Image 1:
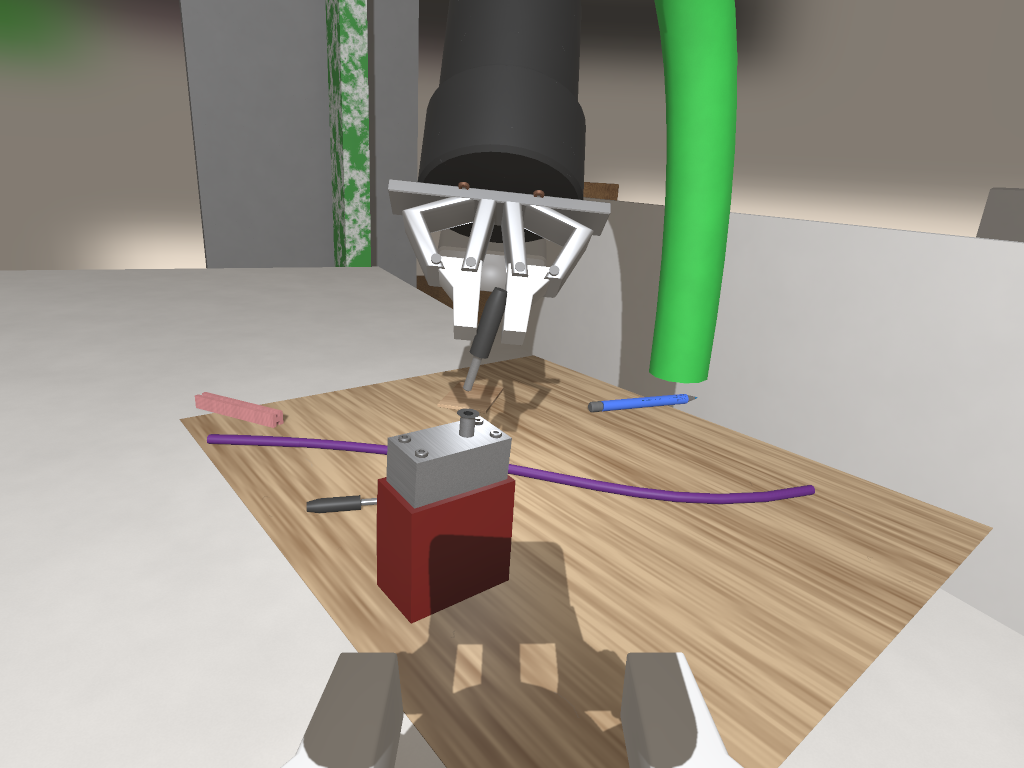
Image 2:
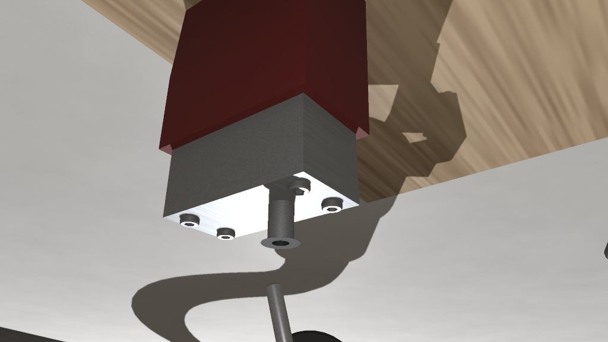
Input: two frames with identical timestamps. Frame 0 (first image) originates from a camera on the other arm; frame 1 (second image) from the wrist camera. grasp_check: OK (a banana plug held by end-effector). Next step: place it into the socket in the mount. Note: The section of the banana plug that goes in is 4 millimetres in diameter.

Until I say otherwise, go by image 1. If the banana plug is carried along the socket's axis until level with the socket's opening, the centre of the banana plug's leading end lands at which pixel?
[464, 411]
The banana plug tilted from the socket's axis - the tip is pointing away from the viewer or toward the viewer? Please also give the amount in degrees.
toward, 0.4°
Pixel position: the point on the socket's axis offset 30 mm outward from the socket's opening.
[473, 352]
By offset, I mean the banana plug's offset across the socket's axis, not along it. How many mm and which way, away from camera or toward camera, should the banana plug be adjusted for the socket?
1.4 mm toward the camera.
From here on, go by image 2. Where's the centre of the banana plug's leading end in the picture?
[272, 284]
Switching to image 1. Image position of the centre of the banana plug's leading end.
[466, 389]
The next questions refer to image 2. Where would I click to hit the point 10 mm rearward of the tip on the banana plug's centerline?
[281, 324]
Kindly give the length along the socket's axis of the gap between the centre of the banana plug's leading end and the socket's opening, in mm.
11.0 mm
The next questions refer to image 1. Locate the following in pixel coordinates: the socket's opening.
[468, 413]
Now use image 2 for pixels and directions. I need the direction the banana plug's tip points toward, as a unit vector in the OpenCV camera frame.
[-0.22, -0.87, 0.44]
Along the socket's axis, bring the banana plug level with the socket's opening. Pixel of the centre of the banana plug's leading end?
[274, 241]
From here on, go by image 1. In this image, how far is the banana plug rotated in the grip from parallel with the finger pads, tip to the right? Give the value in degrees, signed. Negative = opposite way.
-13.0
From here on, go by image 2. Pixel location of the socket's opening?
[280, 243]
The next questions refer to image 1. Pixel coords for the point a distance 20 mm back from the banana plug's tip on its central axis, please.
[480, 350]
